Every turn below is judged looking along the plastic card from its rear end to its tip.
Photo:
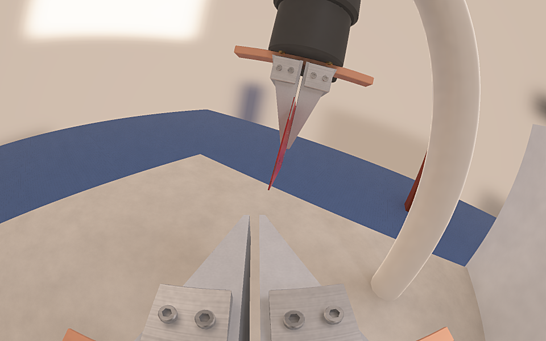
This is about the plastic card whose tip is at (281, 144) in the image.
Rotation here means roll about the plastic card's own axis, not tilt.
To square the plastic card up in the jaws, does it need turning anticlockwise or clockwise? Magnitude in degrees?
clockwise, 2°
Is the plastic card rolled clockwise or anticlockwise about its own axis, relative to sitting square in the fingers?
anticlockwise
